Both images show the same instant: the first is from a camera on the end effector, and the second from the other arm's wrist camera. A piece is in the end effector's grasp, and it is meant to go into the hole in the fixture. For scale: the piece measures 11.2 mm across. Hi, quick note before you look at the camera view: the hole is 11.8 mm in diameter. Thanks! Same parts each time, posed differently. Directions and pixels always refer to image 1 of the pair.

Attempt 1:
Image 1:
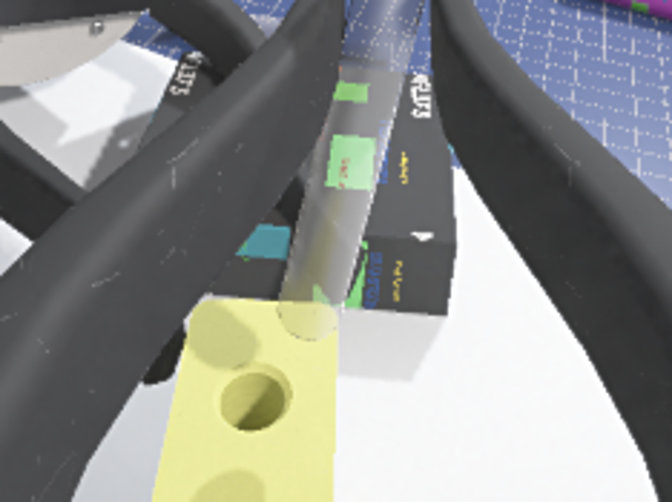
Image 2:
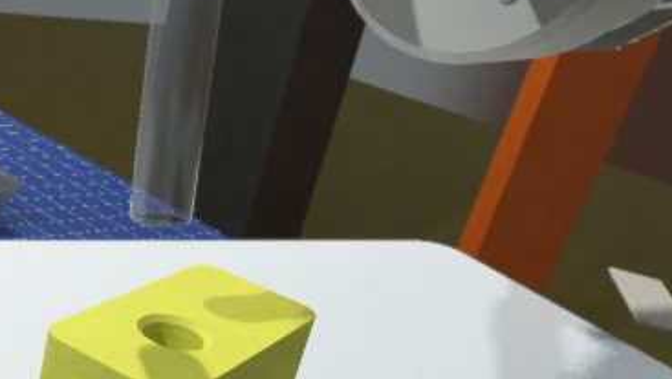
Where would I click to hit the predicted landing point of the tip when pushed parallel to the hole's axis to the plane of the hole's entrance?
(300, 399)

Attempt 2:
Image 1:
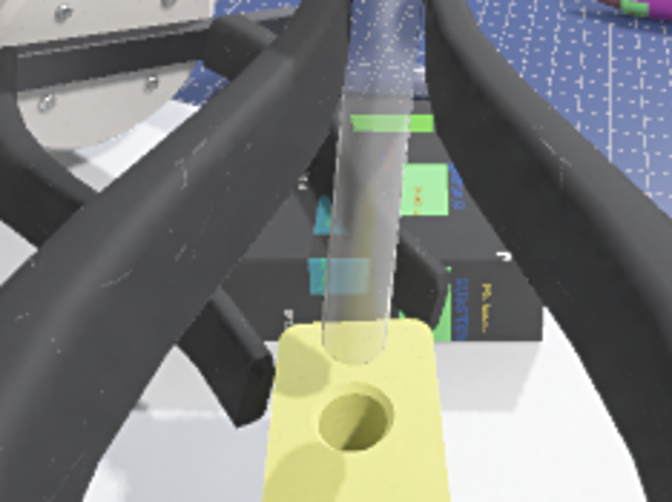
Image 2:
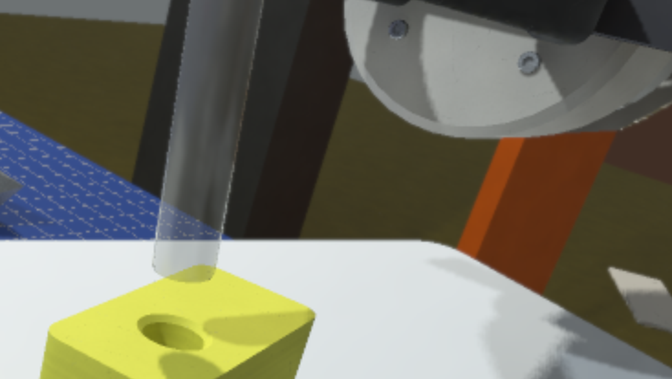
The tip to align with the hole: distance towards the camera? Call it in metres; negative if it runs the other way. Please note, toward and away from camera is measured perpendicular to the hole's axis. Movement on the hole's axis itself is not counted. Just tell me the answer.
0.0024
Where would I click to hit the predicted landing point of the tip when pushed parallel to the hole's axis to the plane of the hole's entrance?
(354, 404)

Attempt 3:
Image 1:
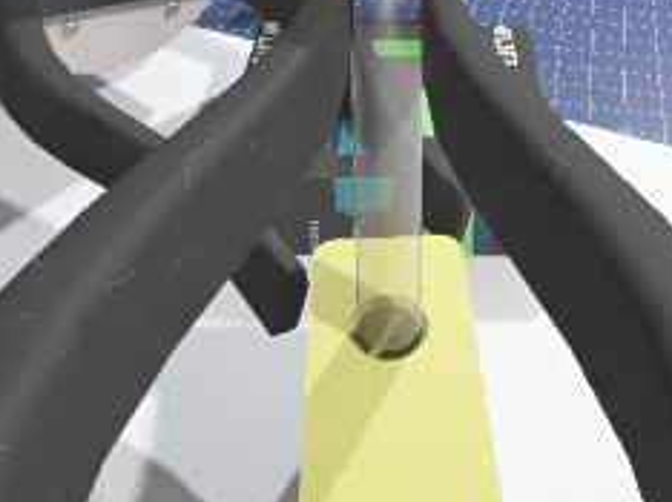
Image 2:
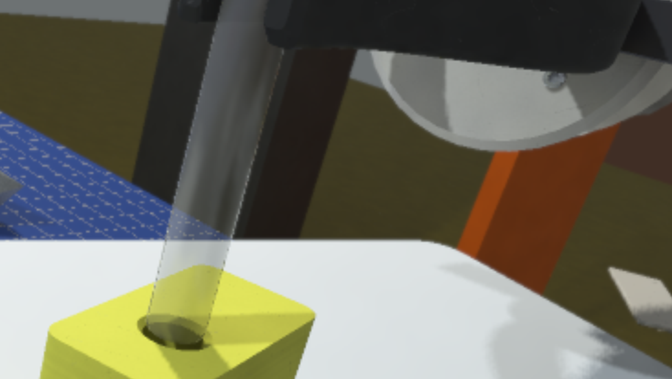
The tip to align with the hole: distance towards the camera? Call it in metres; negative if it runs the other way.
0.0000
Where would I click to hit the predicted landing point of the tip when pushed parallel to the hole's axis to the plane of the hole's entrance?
(389, 326)

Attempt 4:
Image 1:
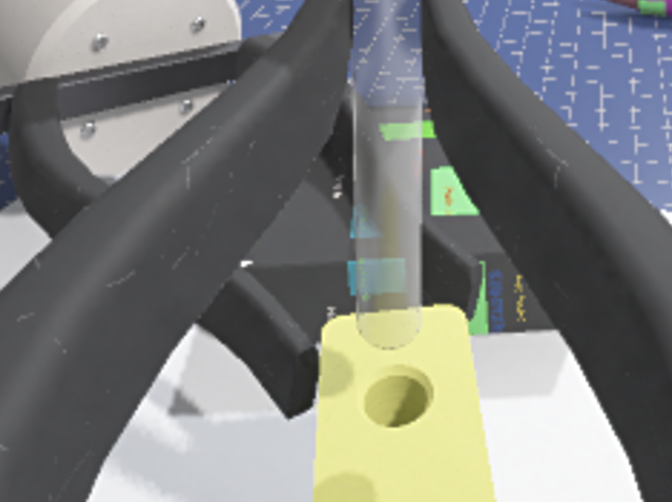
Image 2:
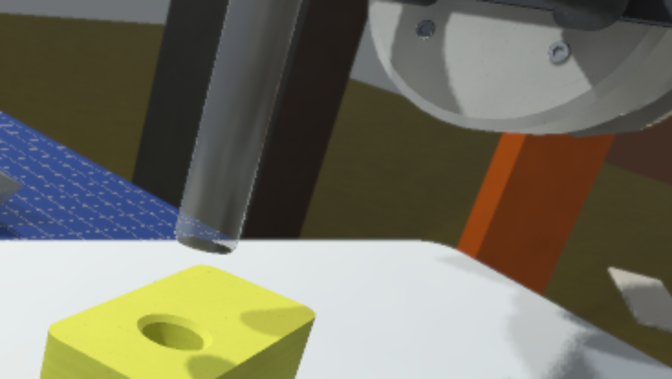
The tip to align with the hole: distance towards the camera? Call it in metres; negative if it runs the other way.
-0.0030
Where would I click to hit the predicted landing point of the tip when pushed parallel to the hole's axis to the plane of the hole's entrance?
(395, 408)

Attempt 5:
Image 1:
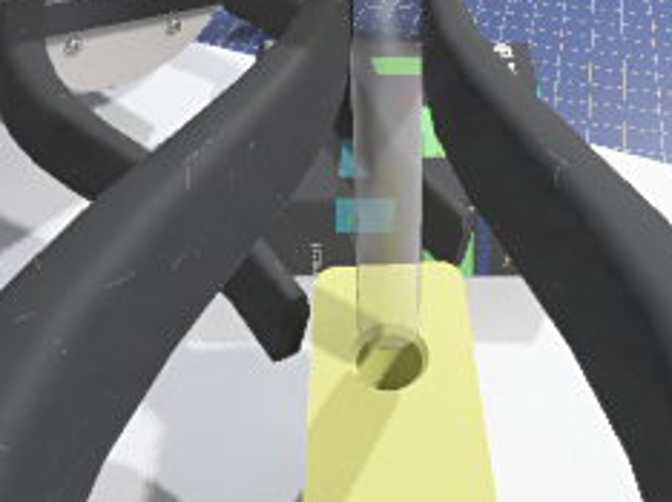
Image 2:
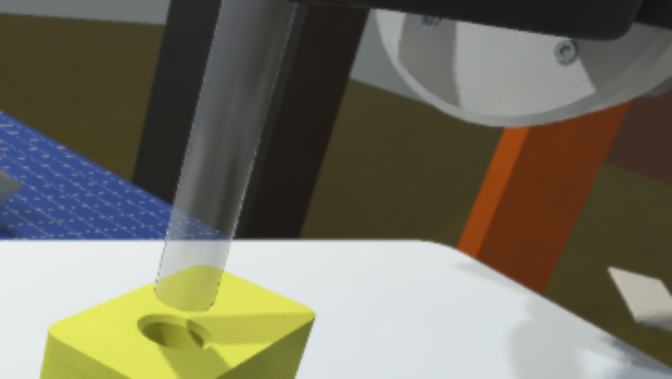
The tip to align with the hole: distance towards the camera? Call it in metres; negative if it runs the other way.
0.0000
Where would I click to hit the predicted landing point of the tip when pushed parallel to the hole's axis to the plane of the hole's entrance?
(389, 355)

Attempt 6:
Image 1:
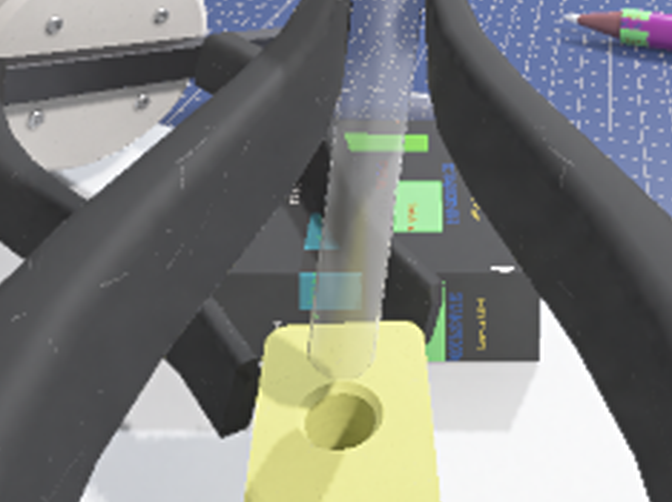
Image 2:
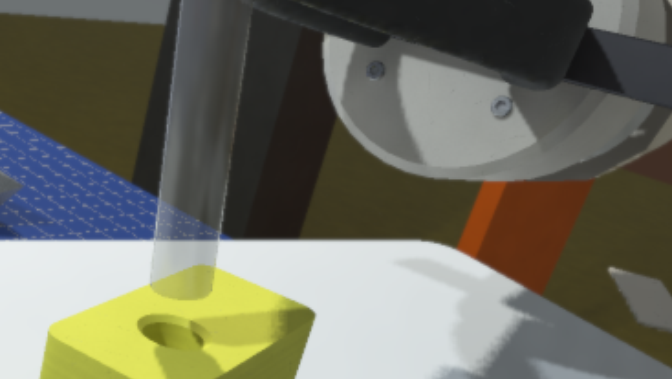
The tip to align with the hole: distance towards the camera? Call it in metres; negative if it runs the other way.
0.0019
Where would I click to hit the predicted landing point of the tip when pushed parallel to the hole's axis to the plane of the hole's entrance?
(340, 405)
